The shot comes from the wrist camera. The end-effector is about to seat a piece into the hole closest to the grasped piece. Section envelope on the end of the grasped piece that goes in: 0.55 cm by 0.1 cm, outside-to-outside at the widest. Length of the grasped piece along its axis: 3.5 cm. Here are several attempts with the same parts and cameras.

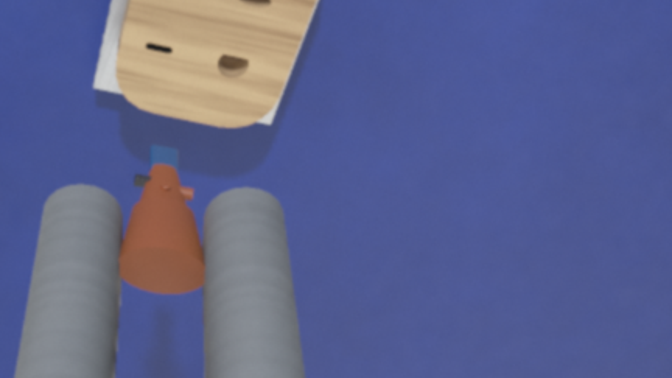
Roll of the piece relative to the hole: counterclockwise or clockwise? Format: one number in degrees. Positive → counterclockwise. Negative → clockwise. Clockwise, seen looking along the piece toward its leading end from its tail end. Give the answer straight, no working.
+2
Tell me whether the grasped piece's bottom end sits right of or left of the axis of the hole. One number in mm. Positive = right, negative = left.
+1.7
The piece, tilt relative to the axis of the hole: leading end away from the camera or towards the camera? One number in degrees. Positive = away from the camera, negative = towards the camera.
+2
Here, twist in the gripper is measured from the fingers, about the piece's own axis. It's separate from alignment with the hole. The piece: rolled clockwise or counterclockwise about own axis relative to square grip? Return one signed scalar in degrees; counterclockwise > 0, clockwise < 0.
-11
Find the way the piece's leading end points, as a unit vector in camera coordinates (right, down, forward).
[0.02, -0.65, 0.76]
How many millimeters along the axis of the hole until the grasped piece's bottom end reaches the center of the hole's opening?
37.3 mm

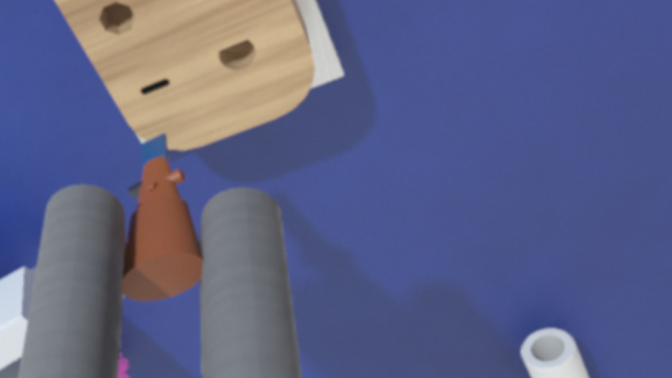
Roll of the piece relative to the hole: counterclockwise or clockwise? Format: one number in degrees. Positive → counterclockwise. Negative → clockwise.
+5
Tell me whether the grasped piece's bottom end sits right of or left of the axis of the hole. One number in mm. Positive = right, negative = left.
-0.1
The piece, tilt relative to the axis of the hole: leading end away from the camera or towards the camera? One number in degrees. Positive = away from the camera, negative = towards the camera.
-3
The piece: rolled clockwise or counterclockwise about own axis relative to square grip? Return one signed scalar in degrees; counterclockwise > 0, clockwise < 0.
+31
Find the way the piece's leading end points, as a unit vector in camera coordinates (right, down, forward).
[-0.04, -0.73, 0.69]
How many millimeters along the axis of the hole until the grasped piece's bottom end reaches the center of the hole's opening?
10.1 mm

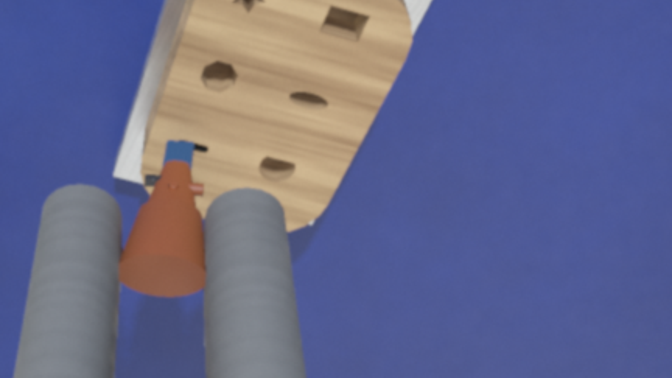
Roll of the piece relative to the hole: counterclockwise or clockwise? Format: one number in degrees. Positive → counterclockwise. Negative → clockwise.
+15
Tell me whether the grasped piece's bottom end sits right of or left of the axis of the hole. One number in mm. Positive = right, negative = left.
-2.4
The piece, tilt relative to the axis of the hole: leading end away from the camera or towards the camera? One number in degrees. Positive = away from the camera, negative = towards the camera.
-2
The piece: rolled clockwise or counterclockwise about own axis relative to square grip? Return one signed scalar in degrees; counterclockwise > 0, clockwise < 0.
0
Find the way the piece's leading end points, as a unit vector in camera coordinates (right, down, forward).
[0.11, -0.70, 0.70]
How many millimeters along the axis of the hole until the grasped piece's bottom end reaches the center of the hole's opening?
0.3 mm

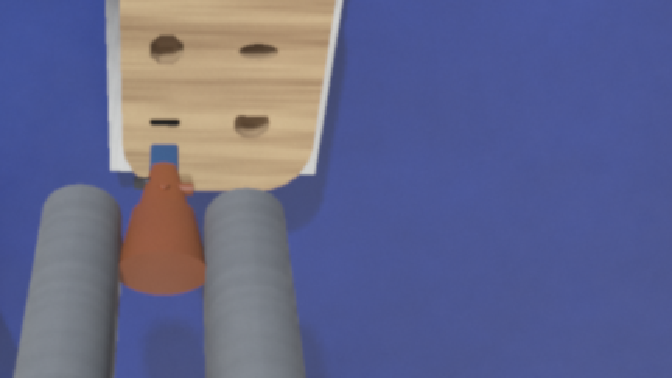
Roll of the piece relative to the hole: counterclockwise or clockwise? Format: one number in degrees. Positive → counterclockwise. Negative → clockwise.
0
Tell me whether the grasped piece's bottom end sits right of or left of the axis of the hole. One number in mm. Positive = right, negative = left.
0.0
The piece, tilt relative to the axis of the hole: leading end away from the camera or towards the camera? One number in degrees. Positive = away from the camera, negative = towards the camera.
0
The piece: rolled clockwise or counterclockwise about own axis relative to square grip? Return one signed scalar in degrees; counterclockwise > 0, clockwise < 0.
0
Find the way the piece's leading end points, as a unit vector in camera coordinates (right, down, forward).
[0.02, -0.68, 0.74]
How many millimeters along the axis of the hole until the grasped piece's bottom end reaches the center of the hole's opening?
7.9 mm

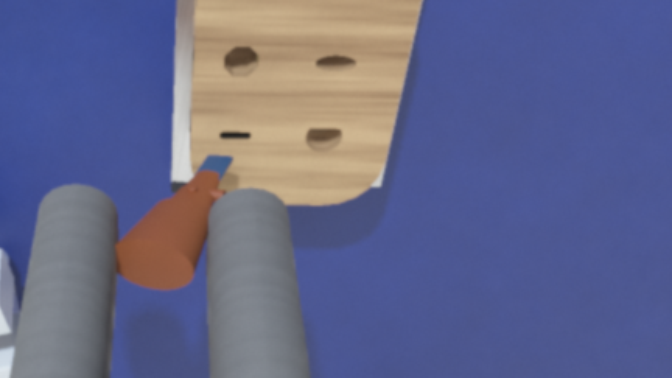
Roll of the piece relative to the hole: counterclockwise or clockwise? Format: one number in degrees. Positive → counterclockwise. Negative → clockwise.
+10
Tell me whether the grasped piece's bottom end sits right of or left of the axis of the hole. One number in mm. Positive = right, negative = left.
-3.1
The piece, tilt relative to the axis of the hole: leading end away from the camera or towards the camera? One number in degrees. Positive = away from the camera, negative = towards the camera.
+6
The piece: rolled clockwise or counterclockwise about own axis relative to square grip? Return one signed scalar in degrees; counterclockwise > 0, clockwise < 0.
+9
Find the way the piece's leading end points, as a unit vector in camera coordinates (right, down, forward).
[0.38, -0.58, 0.72]
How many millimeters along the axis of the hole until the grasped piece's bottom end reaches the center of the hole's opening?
4.4 mm

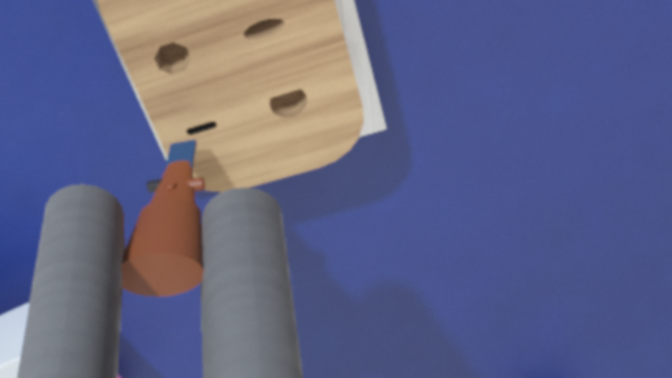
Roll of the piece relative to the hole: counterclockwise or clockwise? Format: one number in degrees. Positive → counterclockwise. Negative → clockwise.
-3
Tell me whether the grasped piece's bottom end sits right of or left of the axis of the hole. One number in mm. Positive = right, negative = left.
-3.5
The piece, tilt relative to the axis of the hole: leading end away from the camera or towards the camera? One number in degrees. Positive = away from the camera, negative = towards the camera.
-2
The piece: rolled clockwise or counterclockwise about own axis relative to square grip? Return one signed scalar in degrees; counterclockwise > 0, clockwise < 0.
+18
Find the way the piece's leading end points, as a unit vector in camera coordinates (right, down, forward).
[0.14, -0.70, 0.70]
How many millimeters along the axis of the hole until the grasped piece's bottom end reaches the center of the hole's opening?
3.0 mm

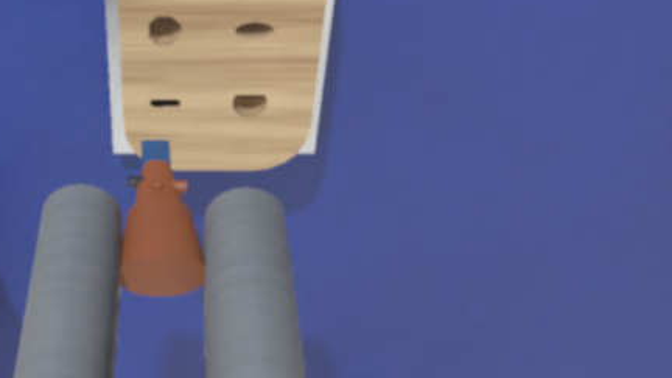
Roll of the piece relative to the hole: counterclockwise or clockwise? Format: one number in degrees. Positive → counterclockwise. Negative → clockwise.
-1
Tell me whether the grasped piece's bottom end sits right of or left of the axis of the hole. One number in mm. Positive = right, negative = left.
-1.7
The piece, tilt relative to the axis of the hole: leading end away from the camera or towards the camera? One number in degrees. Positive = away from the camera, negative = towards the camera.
-2
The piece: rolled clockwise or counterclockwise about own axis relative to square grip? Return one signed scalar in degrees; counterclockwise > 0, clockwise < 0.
0
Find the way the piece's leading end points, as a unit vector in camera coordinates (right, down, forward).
[-0.03, -0.71, 0.71]
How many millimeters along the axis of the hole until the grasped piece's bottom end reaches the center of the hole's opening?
13.8 mm

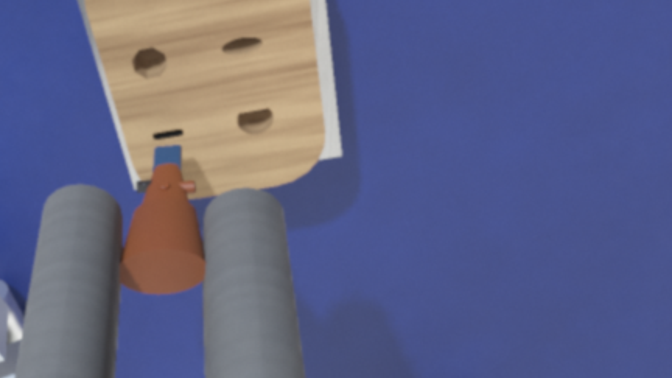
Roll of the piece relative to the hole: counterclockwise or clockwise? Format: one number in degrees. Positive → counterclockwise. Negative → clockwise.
-4
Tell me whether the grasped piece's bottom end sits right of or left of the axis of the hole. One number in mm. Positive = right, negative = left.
0.0
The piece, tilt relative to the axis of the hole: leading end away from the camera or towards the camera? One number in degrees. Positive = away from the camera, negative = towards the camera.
+1
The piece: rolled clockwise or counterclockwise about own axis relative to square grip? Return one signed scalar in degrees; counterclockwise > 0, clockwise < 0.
+9
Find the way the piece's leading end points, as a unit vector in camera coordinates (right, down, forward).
[0.04, -0.66, 0.75]
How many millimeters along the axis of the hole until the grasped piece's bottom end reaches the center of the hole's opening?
4.1 mm
